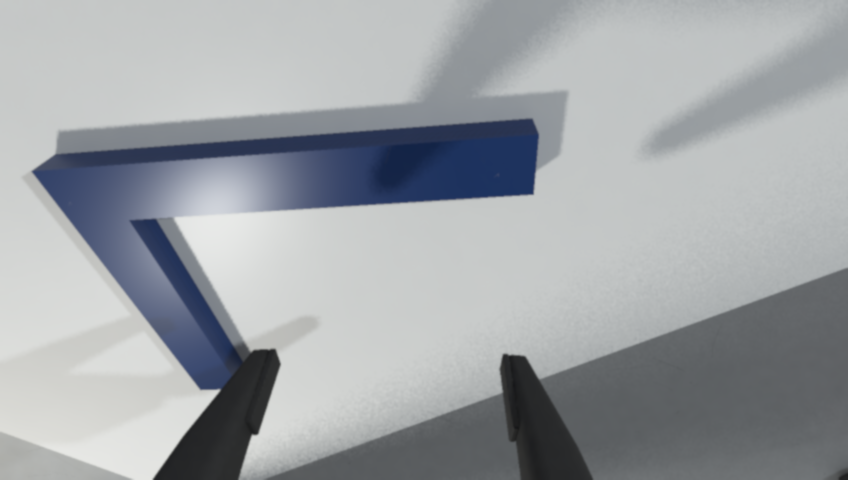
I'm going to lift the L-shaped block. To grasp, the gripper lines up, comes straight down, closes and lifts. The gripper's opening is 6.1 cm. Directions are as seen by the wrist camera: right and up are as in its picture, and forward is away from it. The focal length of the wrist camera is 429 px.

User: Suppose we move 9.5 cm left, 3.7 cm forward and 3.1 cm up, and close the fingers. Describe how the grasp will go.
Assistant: It's held firmly, and lifts cleanly.

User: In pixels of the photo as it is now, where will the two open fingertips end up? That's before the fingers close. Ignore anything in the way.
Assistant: [51, 242] and [219, 245]

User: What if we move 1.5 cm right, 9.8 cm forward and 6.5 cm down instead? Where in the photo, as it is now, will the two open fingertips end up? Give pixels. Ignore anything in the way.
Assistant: [375, 431] and [496, 434]

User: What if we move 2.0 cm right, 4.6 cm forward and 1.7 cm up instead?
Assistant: [370, 278] and [531, 281]
